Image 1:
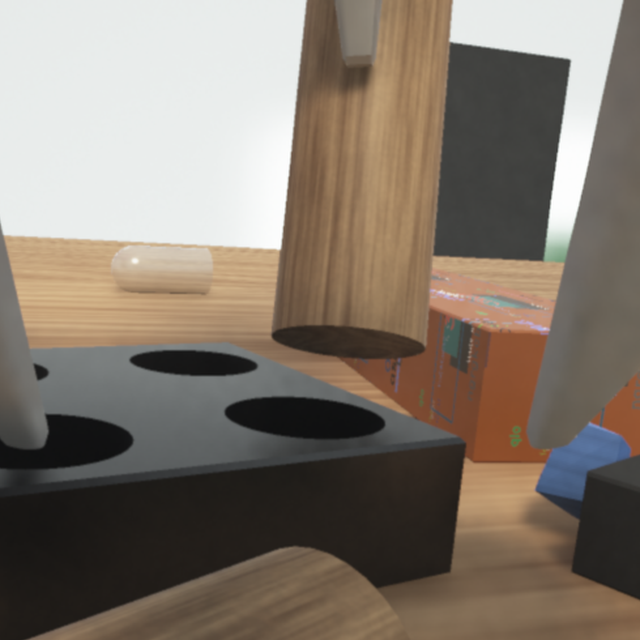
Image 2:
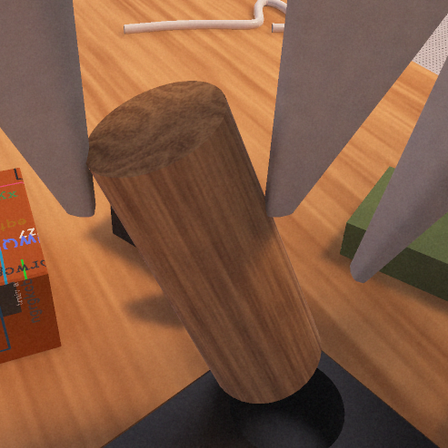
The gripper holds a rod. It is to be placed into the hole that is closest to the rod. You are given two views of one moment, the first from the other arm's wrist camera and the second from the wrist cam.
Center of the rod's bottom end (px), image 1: (347, 343)
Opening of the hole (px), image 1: (304, 416)
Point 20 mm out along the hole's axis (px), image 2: (295, 349)
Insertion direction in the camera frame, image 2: [0.00, 0.80, 0.60]
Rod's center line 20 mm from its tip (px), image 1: (358, 229)
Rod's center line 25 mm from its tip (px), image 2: (230, 282)

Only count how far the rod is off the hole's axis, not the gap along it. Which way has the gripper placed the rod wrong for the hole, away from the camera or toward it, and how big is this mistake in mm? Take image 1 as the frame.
Away from the camera, 5 mm.
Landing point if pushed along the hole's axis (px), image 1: (341, 412)

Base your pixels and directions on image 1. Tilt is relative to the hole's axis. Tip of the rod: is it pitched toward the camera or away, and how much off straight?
Toward, 21°

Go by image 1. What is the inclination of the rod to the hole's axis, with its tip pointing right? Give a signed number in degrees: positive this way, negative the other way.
-1
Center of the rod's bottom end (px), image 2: (265, 351)
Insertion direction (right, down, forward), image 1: [-0.07, 0.97, 0.23]
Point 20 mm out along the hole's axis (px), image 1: (314, 295)
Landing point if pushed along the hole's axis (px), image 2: (261, 382)
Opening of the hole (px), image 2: (286, 403)

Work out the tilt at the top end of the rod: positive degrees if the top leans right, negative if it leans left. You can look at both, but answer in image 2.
-20°

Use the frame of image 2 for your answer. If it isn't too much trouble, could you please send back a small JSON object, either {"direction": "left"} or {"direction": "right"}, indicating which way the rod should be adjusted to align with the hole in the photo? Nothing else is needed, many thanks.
{"direction": "right"}

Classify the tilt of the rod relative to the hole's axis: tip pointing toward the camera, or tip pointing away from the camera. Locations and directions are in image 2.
Away

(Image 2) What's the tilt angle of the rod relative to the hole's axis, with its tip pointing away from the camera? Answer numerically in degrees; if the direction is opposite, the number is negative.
7
